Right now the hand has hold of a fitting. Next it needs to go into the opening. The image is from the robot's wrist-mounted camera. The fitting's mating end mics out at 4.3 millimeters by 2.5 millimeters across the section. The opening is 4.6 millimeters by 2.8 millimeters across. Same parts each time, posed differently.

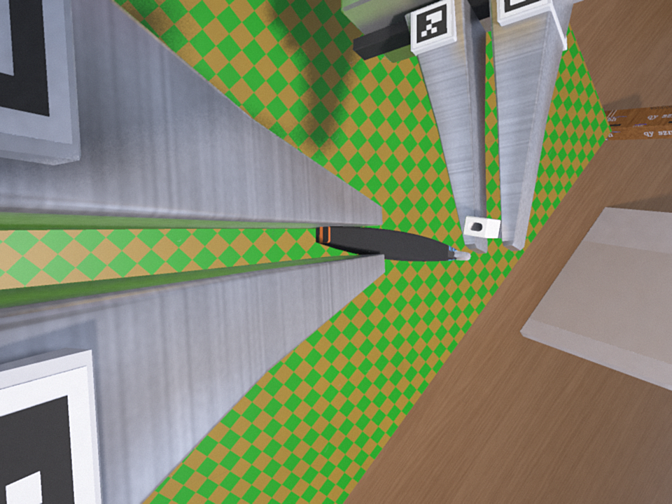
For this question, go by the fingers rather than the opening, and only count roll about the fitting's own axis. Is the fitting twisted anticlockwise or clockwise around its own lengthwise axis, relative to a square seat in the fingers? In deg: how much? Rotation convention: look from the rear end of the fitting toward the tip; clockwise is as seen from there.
0°
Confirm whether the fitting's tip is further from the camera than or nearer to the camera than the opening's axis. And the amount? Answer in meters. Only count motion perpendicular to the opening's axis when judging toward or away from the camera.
further, 0.0016 m

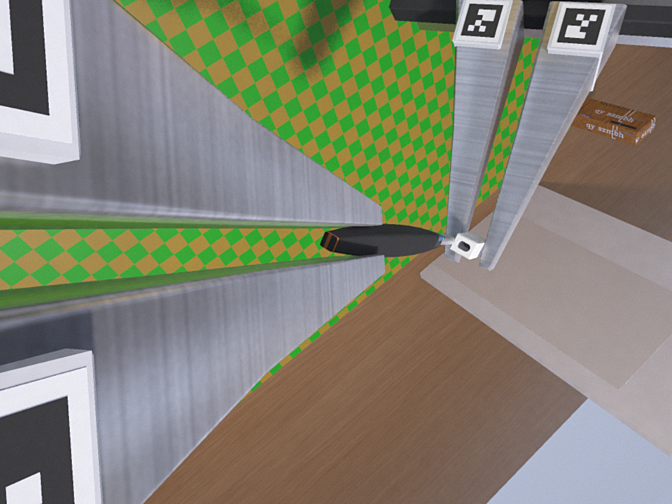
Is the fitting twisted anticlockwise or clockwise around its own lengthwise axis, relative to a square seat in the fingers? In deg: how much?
clockwise, 29°
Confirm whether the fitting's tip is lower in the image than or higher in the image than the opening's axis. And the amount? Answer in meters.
higher, 0.0025 m

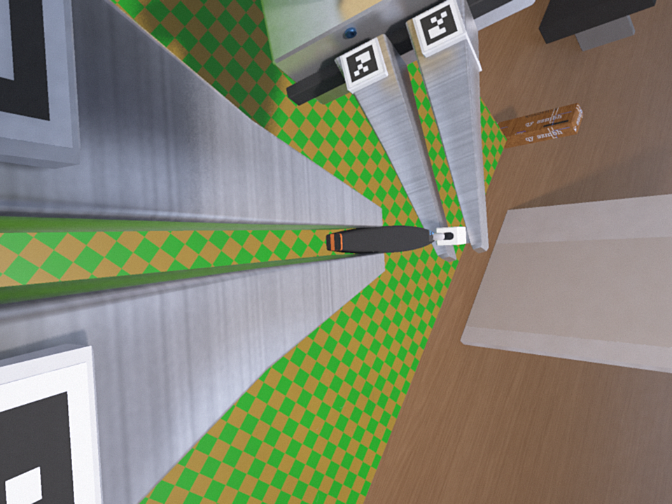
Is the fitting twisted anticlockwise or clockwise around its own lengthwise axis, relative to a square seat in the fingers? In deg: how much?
0°
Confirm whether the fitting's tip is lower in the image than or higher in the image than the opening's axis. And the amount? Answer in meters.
0.0000 m

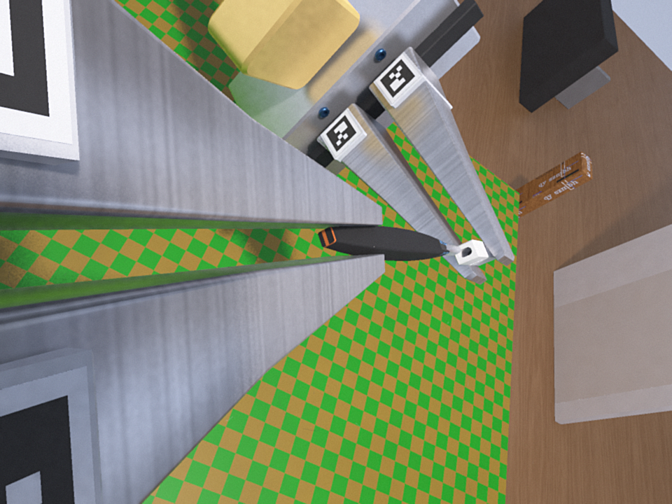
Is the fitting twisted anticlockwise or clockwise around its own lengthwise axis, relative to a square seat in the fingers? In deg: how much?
anticlockwise, 21°
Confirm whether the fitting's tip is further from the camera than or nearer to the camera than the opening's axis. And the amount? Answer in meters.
further, 0.0001 m

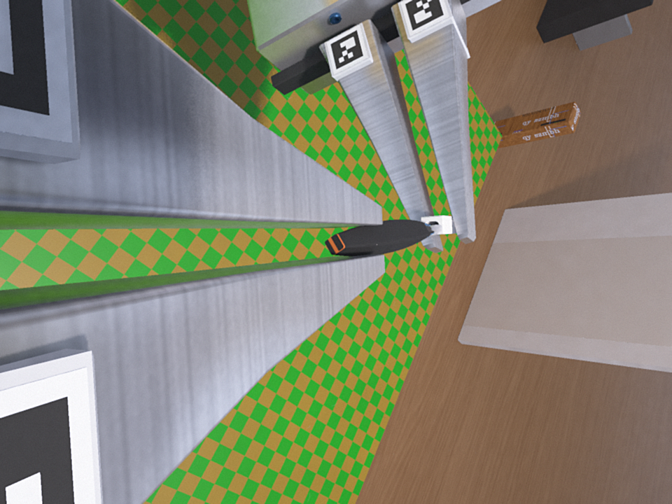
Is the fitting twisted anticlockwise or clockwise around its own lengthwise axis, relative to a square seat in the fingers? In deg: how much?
anticlockwise, 29°
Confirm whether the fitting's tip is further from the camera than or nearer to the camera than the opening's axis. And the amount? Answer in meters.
nearer, 0.0028 m

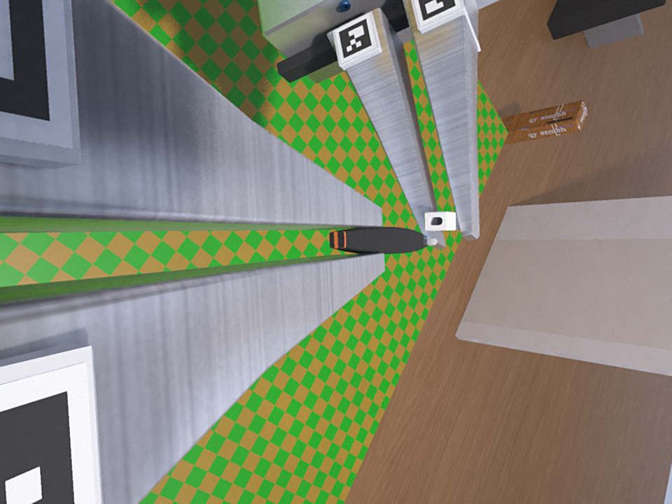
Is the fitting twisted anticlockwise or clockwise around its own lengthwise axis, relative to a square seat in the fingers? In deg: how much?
0°
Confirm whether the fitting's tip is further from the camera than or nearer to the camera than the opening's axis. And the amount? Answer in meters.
further, 0.0011 m

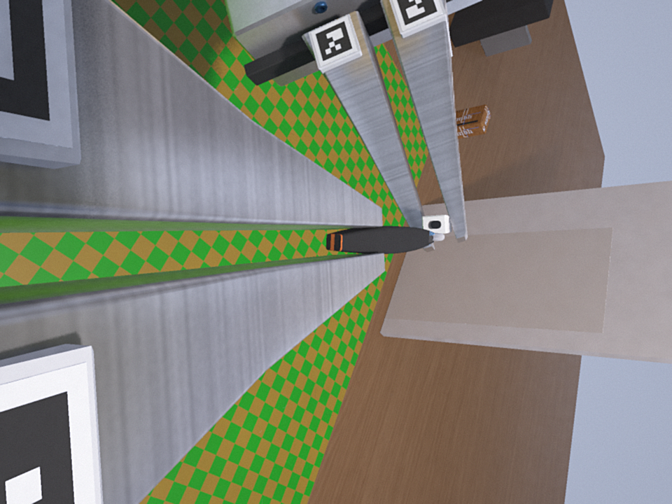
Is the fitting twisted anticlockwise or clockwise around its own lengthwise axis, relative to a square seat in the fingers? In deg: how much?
clockwise, 7°
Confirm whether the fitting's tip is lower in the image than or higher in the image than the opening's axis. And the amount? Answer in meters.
lower, 0.0039 m
